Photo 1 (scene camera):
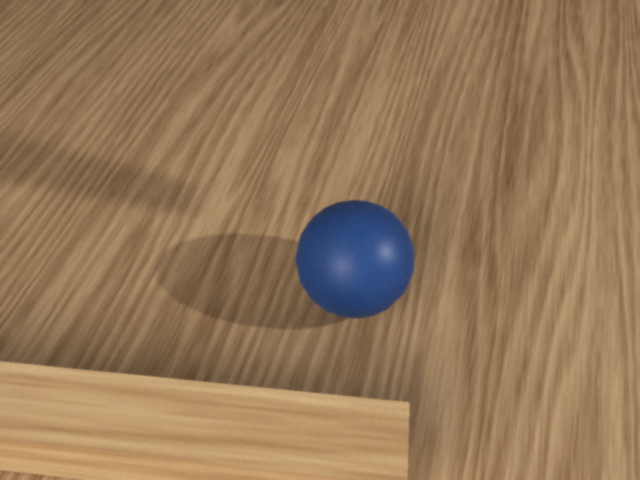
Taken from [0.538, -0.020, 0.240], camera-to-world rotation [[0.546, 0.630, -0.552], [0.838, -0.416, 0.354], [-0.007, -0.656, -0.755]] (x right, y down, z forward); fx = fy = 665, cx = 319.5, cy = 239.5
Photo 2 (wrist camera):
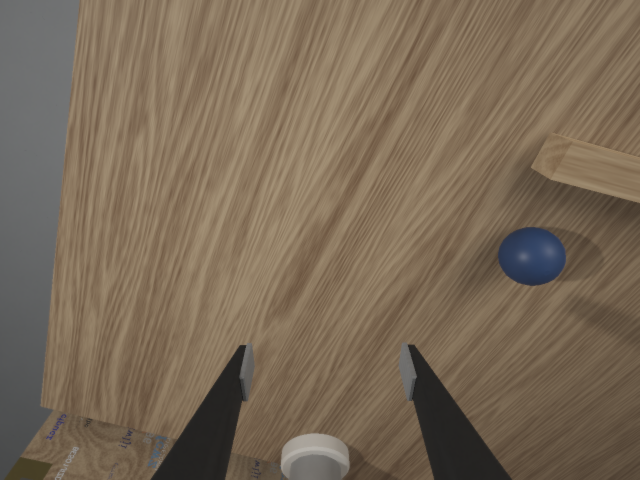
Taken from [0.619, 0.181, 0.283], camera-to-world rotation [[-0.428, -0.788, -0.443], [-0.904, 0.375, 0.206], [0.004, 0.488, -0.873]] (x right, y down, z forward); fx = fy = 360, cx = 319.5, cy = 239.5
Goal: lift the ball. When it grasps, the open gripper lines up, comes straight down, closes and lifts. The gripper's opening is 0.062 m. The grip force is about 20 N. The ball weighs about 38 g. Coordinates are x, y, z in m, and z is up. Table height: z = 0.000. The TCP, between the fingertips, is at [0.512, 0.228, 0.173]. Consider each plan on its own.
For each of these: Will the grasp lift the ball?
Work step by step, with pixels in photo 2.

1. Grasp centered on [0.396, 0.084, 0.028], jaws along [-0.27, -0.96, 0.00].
Open fingertips: [500, 263] and [577, 252]
Their height above the table: 0.028 m
Way in: clear.
The fingers overlap it by 0.021 m from their tips.
Width at the pads: 0.048 m
Once gripped, the pads press on it about 10° from head-on.
Weight: about 38 g
Center of mass: [530, 256], 0.001 m horizontally from the middle of where it's gripped
The pads can hold that.
Answer: Yes.

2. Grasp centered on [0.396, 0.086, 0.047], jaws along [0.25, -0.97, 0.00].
Open fingertips: [510, 291] and [586, 249]
Their height above the table: 0.047 m
Way in: clear.
The fingers overlap it by 0.003 m from their tips.
They meet a corner or a slope.
That's too steep for friction to hold.
Answer: No.

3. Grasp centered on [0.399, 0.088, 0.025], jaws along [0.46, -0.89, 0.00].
Open fingertips: [501, 279] and [562, 228]
Their height above the table: 0.025 m
Way in: clear.
The fingers overlap it by 0.024 m from their tips.
Width at the pads: 0.049 m
Once gripped, the pads press on it head-on.
Weight: about 38 g
Center of mass: [530, 256], 0.001 m horizontally from the middle of where it's gripped
The pads can hold that.
Answer: Yes.

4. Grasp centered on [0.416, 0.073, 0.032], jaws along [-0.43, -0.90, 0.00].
Open fingertips: [511, 235] and [589, 235]
Their height above the table: 0.032 m
Way in: clear.
The fingers overlap it by 0.011 m from their tips.
They only catch its edge, so the first finger pushes it aside.
Answer: No.

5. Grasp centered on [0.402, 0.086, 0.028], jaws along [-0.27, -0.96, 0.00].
Open fingertips: [495, 258] and [572, 246]
Their height above the table: 0.028 m
Way in: clear.
The fingers overlap it by 0.022 m from their tips.
Width at the pads: 0.048 m
Once gripped, the pads press on it about 10° from head-on.
Weight: about 38 g
Center of mass: [530, 256], 0.006 m horizontally from the middle of where it's gripped
The pads can hold that.
Answer: Yes.

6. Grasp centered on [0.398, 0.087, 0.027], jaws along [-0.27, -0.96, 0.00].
Open fingertips: [495, 262] and [571, 251]
Their height above the table: 0.027 m
Way in: clear.
The fingers overlap it by 0.022 m from their tips.
Width at the pads: 0.048 m
Once gripped, the pads press on it about 10° from head-on.
Weight: about 38 g
Center of mass: [530, 256], 0.001 m horizontally from the middle of where it's gripped
The pads can hold that.
Answer: Yes.
